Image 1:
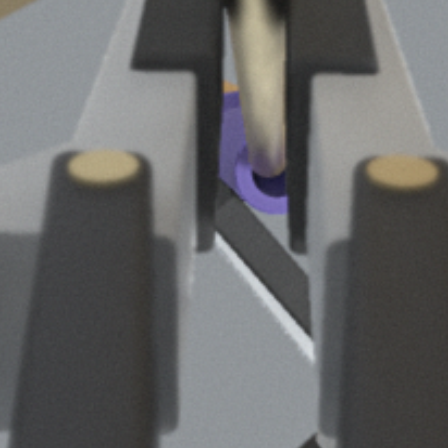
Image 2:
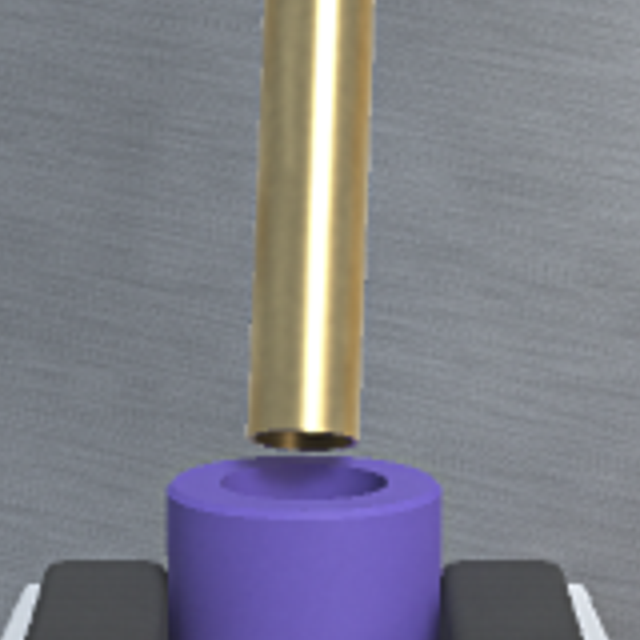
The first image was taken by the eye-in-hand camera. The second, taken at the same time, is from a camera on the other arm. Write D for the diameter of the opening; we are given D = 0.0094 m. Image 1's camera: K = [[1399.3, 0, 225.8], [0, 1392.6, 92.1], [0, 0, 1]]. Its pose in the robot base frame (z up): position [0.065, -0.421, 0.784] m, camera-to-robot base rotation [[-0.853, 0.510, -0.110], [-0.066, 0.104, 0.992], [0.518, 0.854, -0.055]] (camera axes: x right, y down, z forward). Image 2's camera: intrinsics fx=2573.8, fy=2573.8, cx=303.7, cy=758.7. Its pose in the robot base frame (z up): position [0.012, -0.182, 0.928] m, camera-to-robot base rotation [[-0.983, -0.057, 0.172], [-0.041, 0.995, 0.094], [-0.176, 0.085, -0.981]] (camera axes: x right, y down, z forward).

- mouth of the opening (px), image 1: [278, 170]
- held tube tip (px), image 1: [268, 158]
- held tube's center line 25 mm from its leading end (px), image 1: [265, 129]
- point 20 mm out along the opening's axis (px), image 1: [306, 189]
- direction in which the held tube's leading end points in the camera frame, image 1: [0.04, 0.22, 0.97]
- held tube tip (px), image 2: [302, 440]
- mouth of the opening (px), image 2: [304, 481]
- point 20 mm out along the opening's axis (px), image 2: [304, 110]
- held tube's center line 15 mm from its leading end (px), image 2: [312, 179]
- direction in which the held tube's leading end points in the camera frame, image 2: [-0.04, 1.00, -0.07]
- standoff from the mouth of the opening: 1.7 mm
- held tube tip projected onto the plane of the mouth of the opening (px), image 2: [302, 469]
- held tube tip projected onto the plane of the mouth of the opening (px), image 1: [266, 157]
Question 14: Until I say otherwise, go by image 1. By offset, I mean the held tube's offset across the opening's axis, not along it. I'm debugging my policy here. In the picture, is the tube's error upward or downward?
Upward
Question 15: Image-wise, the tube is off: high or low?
High
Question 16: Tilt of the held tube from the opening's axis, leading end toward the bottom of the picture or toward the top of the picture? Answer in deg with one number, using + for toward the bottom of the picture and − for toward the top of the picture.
18
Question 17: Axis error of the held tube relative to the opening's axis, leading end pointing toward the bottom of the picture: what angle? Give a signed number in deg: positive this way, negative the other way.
18
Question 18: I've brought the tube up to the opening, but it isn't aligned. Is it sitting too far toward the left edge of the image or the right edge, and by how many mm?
The left edge, 2.1 mm
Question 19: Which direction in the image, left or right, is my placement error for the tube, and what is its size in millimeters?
Left, 2.1 mm
